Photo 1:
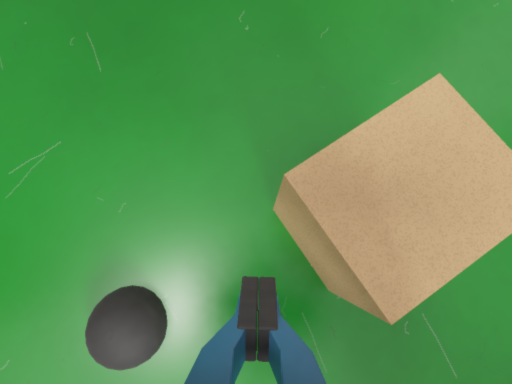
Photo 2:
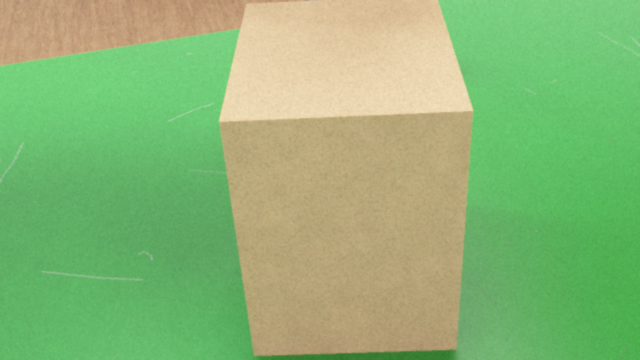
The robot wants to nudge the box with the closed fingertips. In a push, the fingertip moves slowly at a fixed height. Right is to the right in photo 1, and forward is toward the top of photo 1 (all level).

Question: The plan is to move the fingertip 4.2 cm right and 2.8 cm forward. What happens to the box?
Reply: It slides along with almost no turn.

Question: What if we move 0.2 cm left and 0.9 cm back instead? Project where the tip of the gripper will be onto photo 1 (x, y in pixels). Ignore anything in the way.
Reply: [254, 315]

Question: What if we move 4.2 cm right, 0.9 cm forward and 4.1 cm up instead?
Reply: [408, 279]
